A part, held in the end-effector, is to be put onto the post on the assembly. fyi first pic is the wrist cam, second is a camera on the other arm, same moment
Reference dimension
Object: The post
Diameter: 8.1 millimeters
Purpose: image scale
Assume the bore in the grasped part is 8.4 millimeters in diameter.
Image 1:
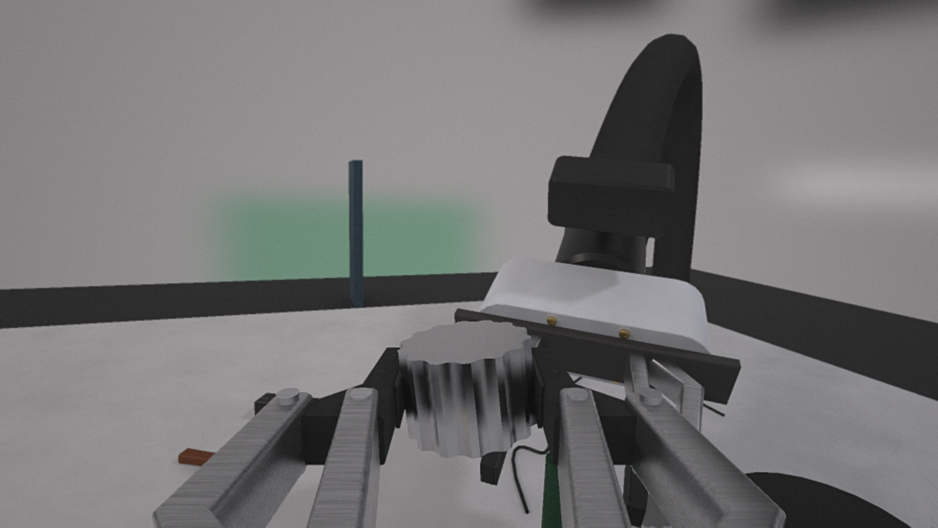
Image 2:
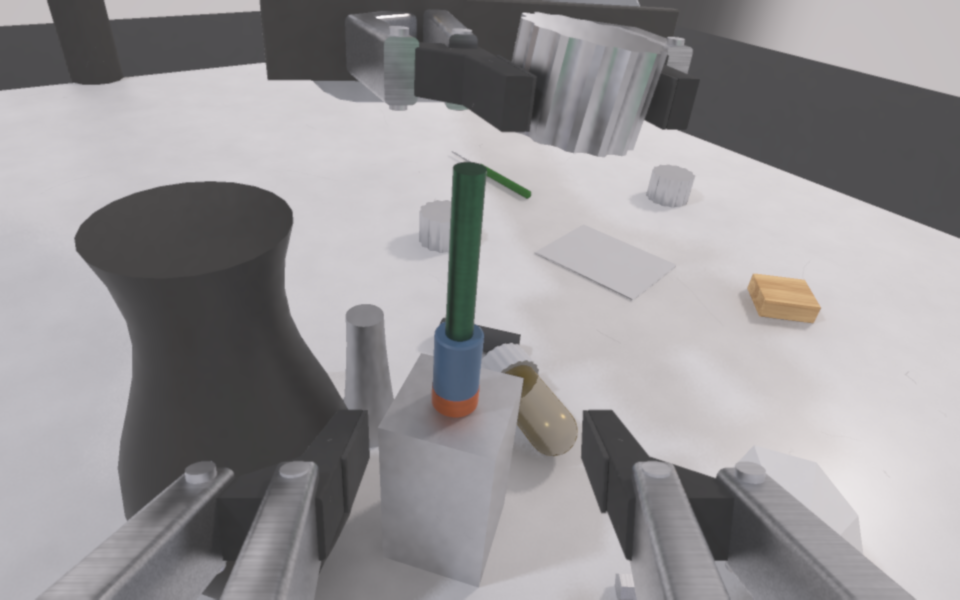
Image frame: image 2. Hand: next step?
Swing the part's back end 7° to the left and 3° nearer to the camera, pivoting on its lower end. Shift the part 22 mm to the left and 8 mm nearer to the camera. Then slide it straight on.
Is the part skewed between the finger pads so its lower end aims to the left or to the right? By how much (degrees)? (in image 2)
6° left
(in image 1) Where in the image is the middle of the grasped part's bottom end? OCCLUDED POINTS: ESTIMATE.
(472, 421)
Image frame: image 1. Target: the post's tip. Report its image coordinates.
(561, 459)
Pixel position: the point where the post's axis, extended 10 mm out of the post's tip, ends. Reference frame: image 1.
(564, 422)
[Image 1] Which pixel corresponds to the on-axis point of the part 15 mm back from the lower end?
(466, 365)
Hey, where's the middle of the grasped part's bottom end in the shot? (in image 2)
(566, 129)
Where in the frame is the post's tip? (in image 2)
(469, 168)
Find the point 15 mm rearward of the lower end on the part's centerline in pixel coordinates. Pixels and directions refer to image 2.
(585, 64)
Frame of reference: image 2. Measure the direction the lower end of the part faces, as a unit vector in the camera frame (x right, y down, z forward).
[-0.19, 0.82, 0.54]
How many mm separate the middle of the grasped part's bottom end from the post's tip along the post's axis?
9 mm
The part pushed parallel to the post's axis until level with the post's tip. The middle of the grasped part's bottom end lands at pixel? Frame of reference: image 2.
(560, 164)
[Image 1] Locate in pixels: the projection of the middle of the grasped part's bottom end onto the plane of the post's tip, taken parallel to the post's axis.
(471, 453)
